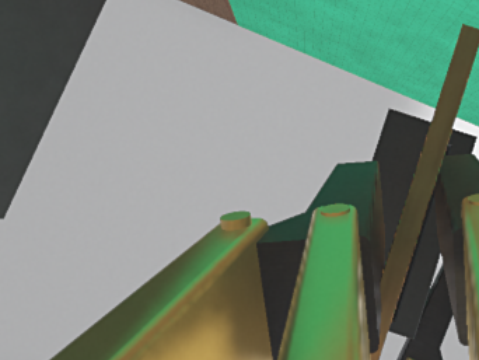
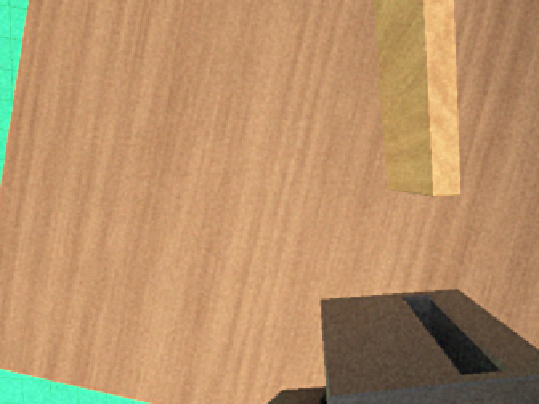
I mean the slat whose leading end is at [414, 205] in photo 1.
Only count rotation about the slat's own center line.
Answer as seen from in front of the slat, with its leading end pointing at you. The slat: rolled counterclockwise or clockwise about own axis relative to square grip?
counterclockwise

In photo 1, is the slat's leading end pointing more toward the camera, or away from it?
away

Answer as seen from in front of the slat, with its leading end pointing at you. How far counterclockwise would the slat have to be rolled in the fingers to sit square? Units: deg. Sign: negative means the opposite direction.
-22
